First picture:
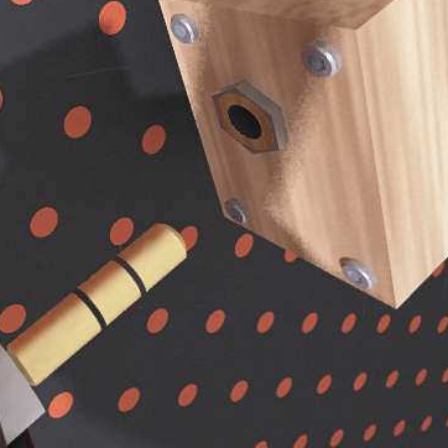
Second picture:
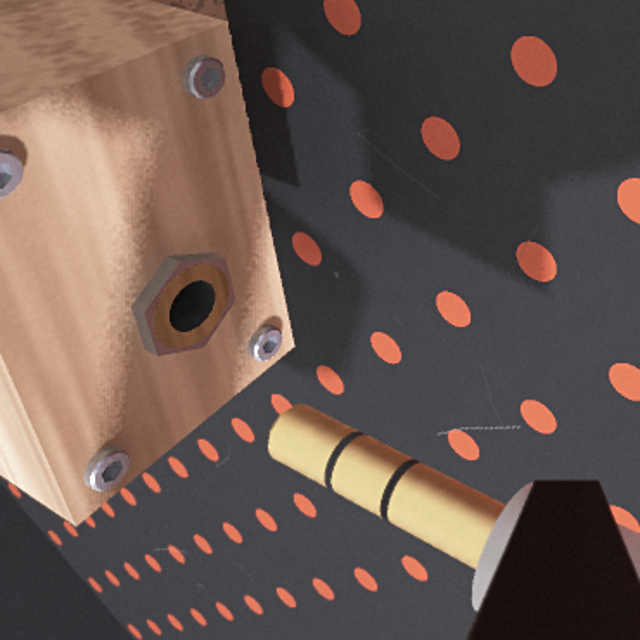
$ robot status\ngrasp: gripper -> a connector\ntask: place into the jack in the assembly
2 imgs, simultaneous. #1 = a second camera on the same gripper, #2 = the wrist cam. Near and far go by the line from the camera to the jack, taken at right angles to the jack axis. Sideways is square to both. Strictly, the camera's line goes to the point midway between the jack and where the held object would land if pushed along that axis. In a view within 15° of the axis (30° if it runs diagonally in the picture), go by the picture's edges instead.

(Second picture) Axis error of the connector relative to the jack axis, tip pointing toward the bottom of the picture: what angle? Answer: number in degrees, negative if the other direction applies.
0
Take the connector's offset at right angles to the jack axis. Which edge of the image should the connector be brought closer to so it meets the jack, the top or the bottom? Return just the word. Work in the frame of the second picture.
top
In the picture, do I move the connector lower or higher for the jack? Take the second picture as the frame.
Move it higher in the picture.
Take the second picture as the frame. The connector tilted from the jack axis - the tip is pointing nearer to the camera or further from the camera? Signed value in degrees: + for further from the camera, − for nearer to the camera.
0
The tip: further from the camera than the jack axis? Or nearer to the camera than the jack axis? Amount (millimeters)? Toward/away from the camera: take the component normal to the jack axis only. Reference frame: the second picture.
5.1 mm nearer
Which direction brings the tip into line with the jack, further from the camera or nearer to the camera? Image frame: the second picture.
Further
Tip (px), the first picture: (174, 237)
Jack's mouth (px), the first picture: (244, 121)
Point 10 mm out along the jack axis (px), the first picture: (203, 154)
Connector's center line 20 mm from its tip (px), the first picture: (72, 323)
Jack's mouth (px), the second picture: (192, 306)
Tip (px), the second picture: (284, 428)
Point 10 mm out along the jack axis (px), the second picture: (246, 331)
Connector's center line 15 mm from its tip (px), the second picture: (389, 483)
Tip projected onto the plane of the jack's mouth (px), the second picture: (130, 347)
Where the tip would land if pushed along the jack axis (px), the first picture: (290, 139)
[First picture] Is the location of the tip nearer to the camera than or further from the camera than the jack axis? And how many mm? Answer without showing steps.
6.1 mm nearer
